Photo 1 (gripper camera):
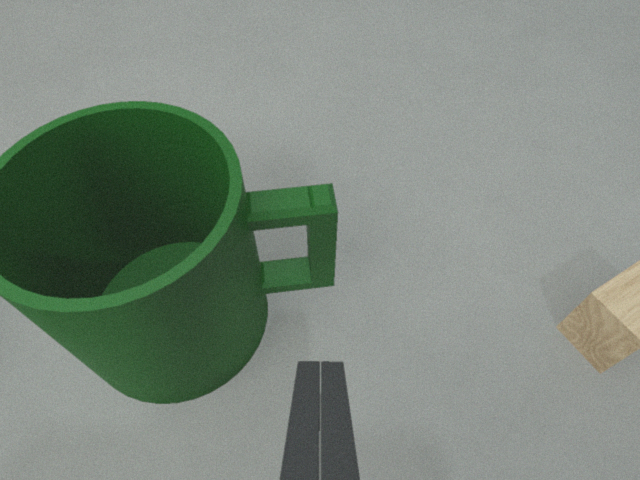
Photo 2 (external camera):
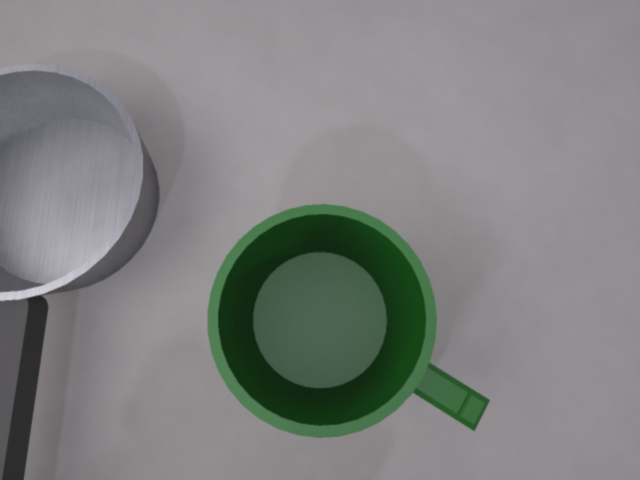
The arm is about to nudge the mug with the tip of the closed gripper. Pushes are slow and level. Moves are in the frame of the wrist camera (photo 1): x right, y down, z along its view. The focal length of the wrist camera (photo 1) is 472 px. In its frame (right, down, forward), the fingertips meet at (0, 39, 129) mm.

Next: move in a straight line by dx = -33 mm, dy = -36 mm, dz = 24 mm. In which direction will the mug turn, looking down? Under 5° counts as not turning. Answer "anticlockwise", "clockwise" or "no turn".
anticlockwise

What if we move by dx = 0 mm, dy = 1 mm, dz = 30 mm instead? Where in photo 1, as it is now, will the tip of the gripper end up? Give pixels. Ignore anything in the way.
(320, 358)

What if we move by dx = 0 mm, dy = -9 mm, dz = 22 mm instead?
(320, 333)

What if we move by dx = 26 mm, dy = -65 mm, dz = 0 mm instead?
(414, 144)

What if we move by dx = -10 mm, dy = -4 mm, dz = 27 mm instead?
(290, 346)

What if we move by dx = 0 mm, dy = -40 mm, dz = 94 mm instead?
(320, 236)

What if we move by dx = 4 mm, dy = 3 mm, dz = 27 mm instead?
(333, 367)
